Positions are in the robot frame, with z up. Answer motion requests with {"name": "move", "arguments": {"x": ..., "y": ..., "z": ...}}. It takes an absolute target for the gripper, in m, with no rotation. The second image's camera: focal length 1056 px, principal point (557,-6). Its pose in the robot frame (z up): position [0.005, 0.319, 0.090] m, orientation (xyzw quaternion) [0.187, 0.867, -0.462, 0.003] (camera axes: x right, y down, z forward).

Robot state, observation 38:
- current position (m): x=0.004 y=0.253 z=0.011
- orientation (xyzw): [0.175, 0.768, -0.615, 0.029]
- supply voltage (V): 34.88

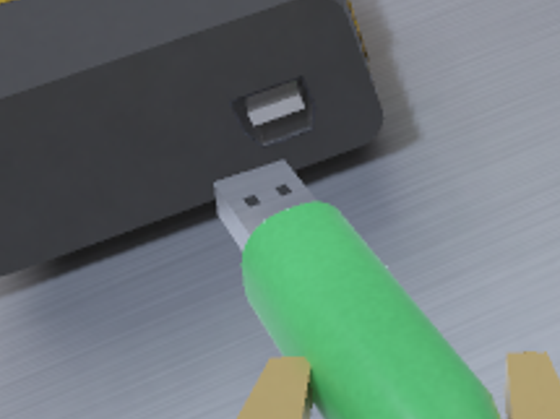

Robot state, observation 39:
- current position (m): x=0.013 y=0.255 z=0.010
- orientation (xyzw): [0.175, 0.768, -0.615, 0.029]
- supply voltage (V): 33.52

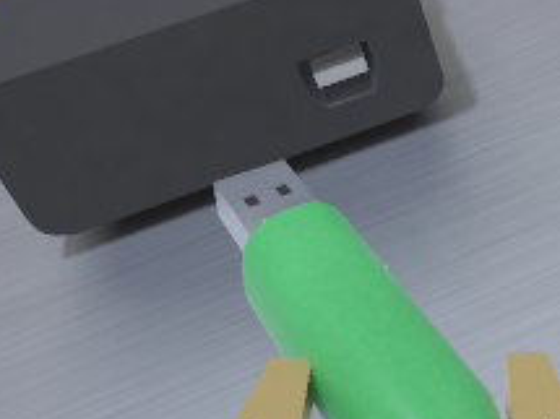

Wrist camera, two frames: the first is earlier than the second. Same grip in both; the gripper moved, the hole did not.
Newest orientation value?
[0.175, 0.768, -0.615, 0.029]

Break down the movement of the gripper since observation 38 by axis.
x=0.009 y=0.002 z=-0.001

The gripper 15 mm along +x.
{"name": "move", "arguments": {"x": 0.028, "y": 0.255, "z": 0.010}}
